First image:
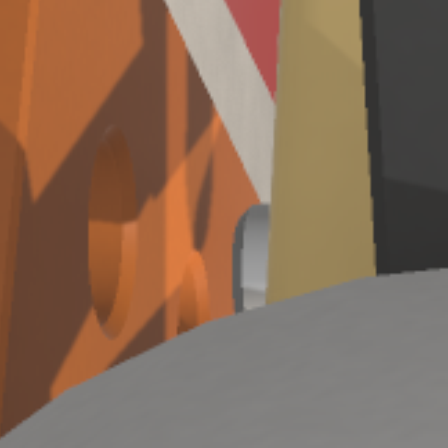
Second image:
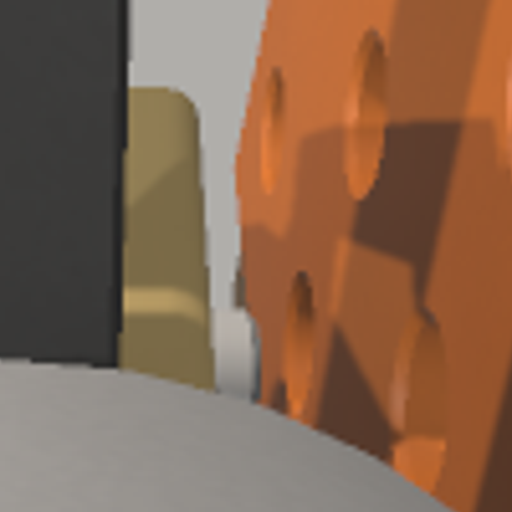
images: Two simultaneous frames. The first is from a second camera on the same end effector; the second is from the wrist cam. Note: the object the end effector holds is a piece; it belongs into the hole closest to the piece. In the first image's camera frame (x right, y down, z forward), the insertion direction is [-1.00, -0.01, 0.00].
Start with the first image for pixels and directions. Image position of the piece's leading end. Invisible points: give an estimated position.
(243, 277)
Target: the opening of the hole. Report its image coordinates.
(194, 337)
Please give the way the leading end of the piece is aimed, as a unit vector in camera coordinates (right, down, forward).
[-1.00, 0.03, 0.02]
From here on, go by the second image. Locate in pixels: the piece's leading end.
(253, 368)
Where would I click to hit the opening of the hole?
(298, 341)
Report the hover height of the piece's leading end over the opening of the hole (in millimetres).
4 mm
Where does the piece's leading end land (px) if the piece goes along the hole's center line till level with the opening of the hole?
(288, 370)
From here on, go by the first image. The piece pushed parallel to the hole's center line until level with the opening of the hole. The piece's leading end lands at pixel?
(199, 277)
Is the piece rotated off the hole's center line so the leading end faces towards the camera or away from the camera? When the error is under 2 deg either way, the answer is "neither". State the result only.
neither
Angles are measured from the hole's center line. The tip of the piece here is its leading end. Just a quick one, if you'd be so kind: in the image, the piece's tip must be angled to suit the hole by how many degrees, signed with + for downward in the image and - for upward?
-2°
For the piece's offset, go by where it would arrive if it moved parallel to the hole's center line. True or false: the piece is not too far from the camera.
False
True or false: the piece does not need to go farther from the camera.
True
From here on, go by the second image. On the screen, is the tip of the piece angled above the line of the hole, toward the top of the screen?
Yes
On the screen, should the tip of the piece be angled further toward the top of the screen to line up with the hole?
No
